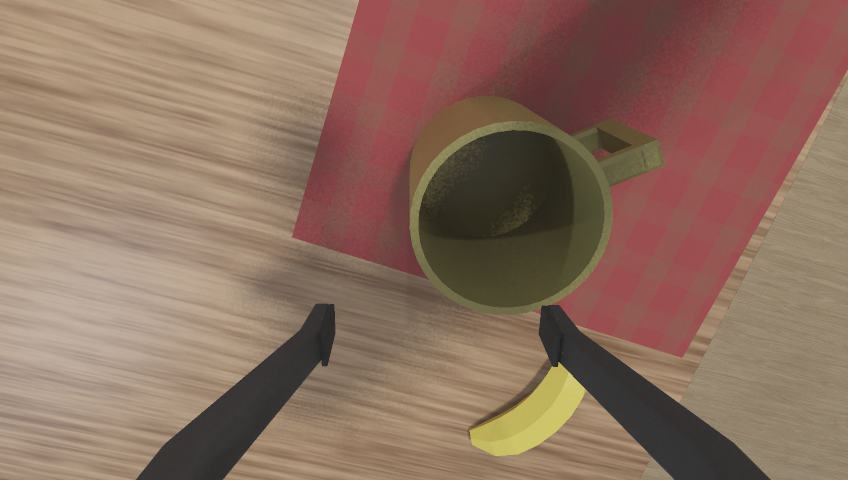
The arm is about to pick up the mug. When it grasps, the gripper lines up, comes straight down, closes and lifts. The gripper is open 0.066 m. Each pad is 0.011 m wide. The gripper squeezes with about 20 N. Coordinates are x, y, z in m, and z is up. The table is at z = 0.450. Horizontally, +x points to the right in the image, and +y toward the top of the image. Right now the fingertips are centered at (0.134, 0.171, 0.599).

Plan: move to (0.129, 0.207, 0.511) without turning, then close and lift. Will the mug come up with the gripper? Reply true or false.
true

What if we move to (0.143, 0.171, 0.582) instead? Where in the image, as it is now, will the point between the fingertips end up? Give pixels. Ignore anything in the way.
(462, 295)

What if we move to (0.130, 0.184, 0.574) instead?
(424, 252)

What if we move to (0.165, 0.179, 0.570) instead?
(518, 260)

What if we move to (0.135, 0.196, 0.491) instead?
(429, 167)
